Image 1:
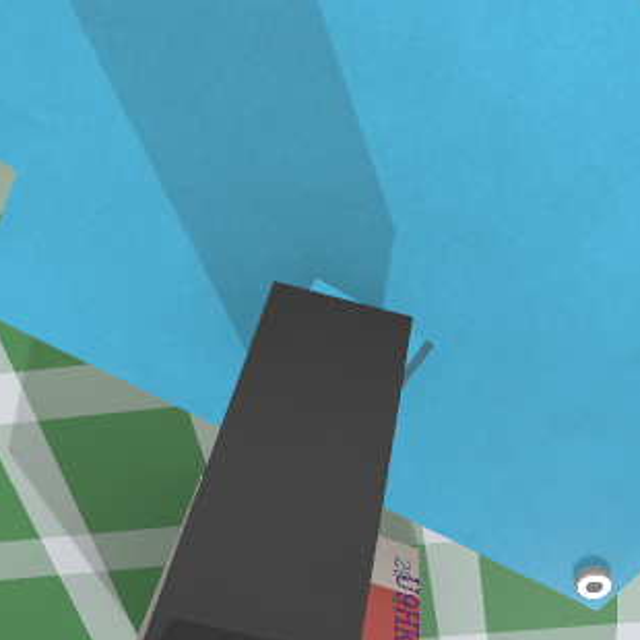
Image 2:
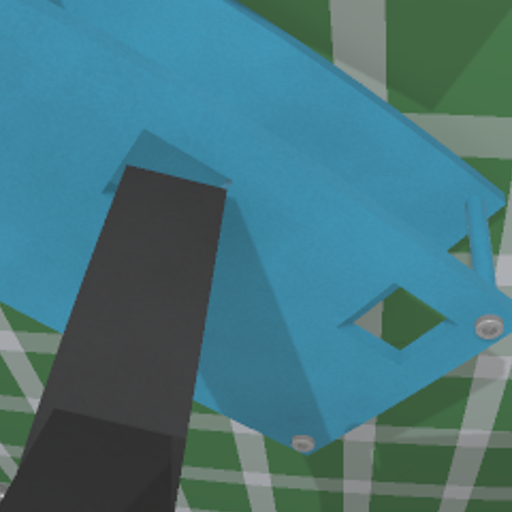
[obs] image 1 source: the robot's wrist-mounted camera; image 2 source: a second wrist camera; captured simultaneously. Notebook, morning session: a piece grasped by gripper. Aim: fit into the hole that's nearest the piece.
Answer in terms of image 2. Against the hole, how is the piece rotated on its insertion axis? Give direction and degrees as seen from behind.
Anticlockwise 19°
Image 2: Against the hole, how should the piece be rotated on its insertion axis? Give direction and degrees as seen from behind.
Clockwise 19°
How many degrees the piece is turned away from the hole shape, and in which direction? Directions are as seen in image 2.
19° counterclockwise
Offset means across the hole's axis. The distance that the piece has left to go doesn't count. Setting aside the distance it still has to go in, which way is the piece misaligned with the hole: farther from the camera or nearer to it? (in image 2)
Farther
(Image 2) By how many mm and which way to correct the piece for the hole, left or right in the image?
2.2 mm left
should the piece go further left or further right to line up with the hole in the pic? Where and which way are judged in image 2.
further left
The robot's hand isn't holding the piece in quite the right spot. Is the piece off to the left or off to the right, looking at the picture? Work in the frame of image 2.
It's off to the right.
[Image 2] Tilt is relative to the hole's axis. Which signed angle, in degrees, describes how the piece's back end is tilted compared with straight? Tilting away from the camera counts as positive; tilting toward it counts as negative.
-6°
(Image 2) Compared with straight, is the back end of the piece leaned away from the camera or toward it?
Toward the camera
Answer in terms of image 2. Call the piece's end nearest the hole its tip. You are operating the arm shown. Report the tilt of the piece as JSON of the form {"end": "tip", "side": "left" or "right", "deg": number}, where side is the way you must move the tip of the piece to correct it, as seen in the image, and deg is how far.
{"end": "tip", "side": "right", "deg": 3}
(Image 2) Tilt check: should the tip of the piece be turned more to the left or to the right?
right
